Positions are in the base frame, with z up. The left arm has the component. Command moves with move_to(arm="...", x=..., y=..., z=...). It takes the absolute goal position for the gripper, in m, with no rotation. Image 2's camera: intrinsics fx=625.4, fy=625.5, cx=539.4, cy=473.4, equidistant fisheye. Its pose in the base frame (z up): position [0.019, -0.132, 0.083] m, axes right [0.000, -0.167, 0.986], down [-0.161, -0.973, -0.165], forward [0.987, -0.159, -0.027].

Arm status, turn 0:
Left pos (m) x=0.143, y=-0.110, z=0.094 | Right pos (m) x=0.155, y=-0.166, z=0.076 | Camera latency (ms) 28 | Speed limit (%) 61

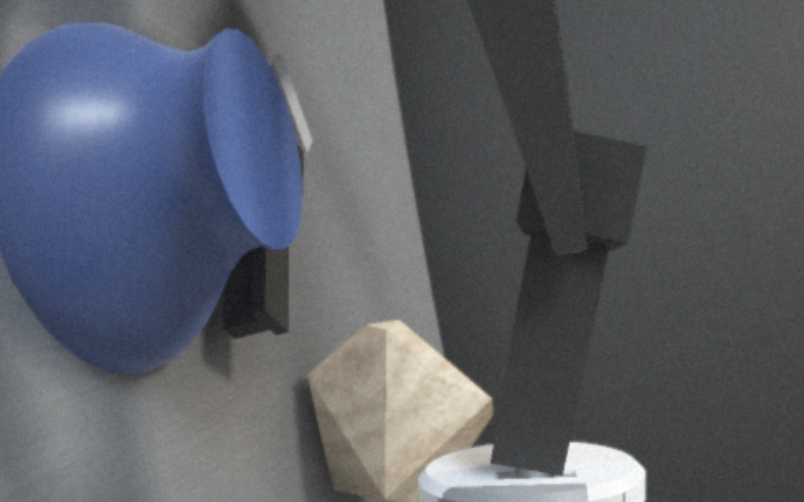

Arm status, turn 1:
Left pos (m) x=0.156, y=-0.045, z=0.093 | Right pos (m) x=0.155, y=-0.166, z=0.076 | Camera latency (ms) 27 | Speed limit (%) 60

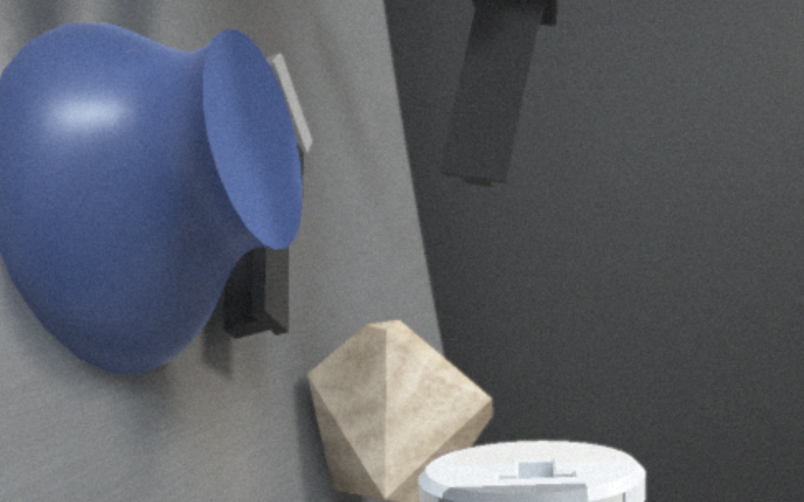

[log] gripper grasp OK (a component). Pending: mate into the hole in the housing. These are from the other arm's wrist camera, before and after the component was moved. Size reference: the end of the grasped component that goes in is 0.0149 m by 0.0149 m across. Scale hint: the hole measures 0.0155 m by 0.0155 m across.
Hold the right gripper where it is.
move_to(arm="right", x=0.155, y=-0.166, z=0.076)
